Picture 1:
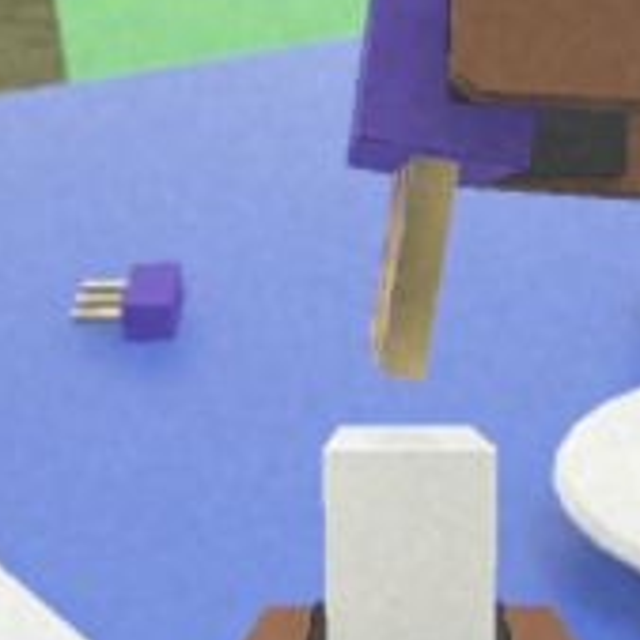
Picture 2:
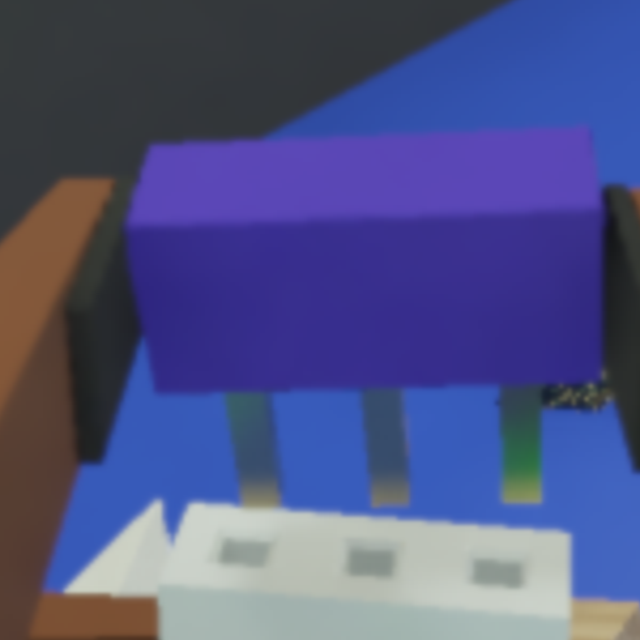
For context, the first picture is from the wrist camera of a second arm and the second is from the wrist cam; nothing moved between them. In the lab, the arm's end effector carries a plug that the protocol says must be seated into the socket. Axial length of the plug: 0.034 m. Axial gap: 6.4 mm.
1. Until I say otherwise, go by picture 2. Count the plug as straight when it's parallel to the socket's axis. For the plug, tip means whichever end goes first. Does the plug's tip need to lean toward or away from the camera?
It needs to lean toward the camera.
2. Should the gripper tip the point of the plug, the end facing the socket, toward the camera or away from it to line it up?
Toward the camera
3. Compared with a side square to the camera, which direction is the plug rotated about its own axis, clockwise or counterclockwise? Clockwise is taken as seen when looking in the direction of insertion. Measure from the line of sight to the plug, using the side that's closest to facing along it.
Clockwise
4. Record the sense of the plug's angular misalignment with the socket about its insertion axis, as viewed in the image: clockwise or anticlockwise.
anticlockwise
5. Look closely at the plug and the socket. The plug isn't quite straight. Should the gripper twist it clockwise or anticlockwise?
clockwise
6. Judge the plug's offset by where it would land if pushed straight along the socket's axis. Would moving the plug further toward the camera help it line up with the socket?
Yes
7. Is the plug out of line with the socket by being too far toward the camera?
No
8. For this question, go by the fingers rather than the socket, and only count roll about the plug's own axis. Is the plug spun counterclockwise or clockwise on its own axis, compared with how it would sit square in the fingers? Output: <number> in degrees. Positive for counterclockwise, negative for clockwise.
-2
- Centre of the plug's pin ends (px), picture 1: x=392, y=364
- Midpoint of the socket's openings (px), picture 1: x=406, y=436
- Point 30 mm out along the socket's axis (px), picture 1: x=405, y=84
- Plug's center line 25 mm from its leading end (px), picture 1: x=438, y=71
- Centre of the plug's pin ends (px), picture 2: x=391, y=493
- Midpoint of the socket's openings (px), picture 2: x=369, y=557
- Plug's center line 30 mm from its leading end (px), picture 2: x=367, y=216
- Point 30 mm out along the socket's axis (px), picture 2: x=374, y=265
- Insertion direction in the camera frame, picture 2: [-0.01, 0.90, 0.43]
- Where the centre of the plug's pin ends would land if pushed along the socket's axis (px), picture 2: x=390, y=551
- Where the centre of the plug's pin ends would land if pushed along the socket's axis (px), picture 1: x=392, y=435
